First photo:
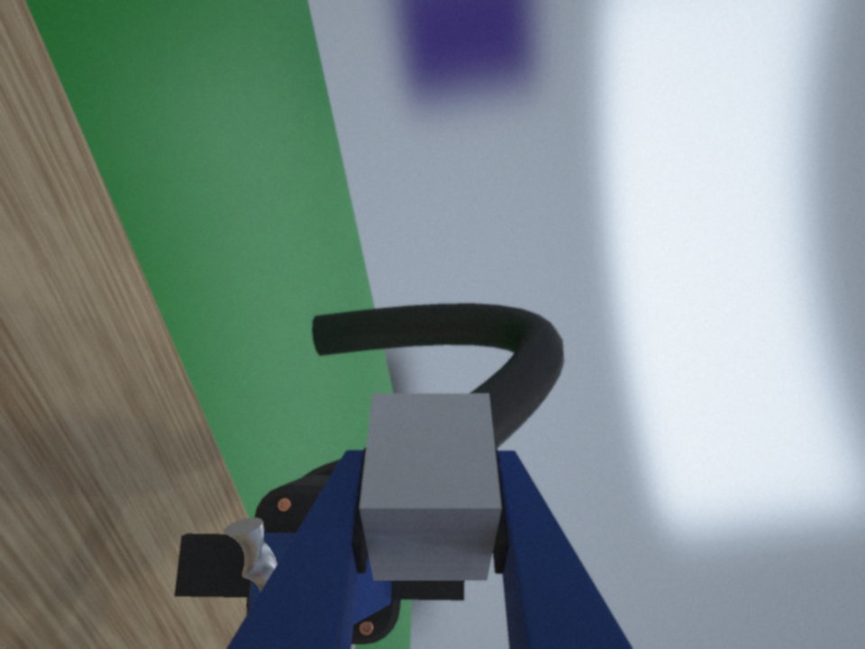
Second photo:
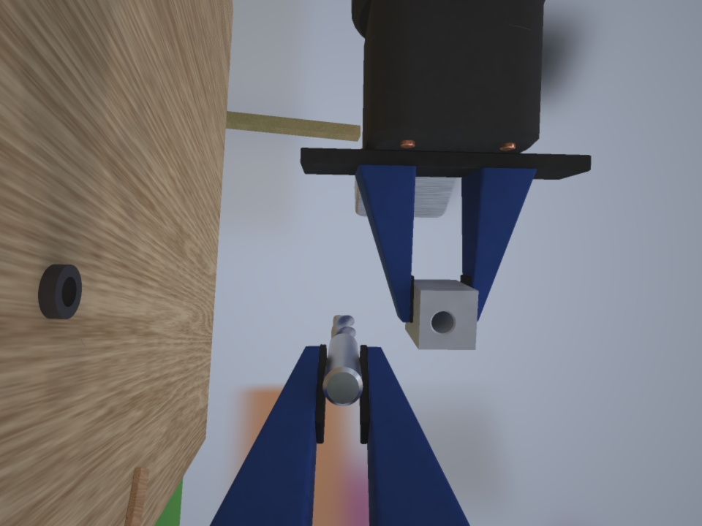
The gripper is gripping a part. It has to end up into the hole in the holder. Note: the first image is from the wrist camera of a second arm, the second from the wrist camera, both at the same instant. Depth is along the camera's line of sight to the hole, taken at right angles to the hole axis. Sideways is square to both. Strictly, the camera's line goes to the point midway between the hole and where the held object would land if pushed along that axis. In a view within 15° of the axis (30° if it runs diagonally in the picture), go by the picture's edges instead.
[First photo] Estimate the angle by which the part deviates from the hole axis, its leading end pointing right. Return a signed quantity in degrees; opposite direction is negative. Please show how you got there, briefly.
Leading end at (243, 526)
20 mm back along its center line: (261, 573)
If it were straight, that would be at (265, 567)
The difference has a component of 5.3 px left
At about 4.86 px/mm, that's 5.3 / 4.86 = 1.1 mm
Its rear end leans asin(1.1 / 20) = 3° that way, so its leading end points right
Answer: 3

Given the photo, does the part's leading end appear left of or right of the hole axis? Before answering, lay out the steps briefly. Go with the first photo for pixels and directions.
Leading end at (243, 526), hole at (420, 519)
Gap along the axis ≈ 1.2 mm
Pushed straight in, it lands at (241, 523)
Its miss has a component of 174.2 px left
Scale that way ≈ 5.28 px/mm
Offset = 174.2 / 5.28 = 33.0 mm
Answer: Left

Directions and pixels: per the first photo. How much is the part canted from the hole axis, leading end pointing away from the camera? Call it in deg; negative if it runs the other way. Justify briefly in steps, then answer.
Leading end at (243, 526)
20 mm back along its center line: (261, 573)
If it were straight, that would be at (265, 567)
The difference has a component of 4.0 px towards the camera
At about 4.31 px/mm, that's 4.0 / 4.31 = 0.9 mm
Its rear end leans asin(0.9 / 20) = 3° that way, so its leading end points away from the camera
Answer: 3
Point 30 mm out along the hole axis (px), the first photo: (422, 578)
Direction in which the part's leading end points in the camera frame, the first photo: [0.04, -0.78, -0.63]
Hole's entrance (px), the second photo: (443, 322)
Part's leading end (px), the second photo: (343, 320)
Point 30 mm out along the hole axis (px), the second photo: (471, 349)
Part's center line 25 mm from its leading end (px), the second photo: (343, 336)
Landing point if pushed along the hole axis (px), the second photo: (343, 319)

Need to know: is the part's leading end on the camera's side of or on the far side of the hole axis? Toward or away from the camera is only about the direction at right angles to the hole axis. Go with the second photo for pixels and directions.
Camera's side
